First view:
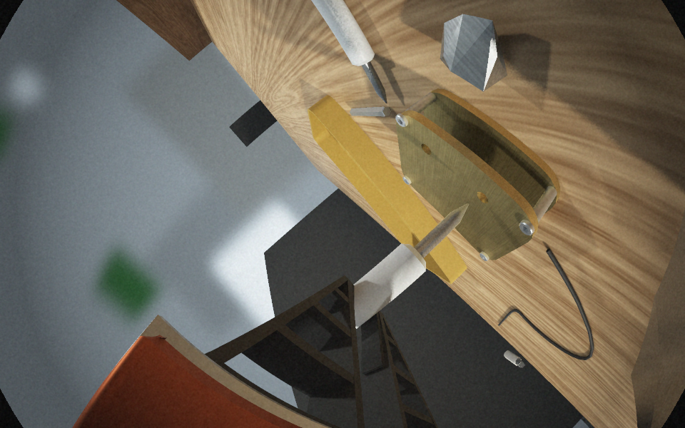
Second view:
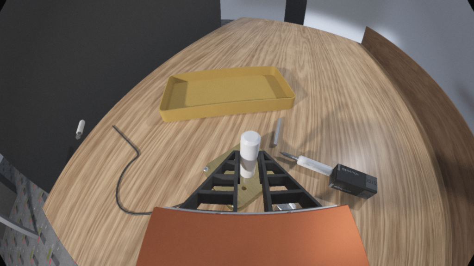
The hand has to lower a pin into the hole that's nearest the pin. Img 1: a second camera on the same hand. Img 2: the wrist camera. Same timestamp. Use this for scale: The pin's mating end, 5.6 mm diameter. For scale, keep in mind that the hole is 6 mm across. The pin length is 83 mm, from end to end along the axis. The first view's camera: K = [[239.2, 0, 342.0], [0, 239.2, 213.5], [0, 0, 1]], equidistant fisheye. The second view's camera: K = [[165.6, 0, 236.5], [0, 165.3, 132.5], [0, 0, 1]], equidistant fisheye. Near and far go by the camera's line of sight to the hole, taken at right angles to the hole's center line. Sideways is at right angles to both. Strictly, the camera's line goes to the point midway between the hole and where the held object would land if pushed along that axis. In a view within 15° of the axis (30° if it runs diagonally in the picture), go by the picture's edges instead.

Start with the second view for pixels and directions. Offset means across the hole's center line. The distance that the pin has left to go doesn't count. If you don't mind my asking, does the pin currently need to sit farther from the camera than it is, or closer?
closer
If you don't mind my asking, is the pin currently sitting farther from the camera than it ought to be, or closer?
farther
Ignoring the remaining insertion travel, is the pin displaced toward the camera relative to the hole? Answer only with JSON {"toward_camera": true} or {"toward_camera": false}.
{"toward_camera": false}
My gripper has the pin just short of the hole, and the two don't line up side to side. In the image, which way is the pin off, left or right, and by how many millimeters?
Right, 2 mm
